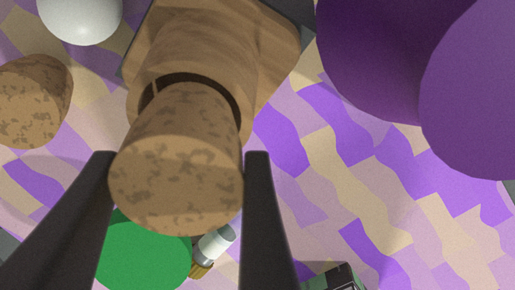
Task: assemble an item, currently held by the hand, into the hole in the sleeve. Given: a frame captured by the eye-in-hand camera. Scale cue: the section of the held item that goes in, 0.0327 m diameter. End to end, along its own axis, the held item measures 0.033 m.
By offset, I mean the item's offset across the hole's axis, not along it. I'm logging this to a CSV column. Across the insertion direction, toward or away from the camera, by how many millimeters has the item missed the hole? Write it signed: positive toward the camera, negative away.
1.5

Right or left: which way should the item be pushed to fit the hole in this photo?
It should be pushed to the left.

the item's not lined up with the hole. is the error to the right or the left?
to the right

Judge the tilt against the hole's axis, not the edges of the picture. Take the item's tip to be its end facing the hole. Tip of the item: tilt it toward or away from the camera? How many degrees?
Toward, 3°

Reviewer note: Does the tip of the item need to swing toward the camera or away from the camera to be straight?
The tip needs to swing 3° toward the camera.

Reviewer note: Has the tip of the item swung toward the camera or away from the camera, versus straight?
The tip has swung 3° away from the camera.

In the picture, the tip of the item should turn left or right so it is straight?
right

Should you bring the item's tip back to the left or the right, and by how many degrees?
The right, 3°
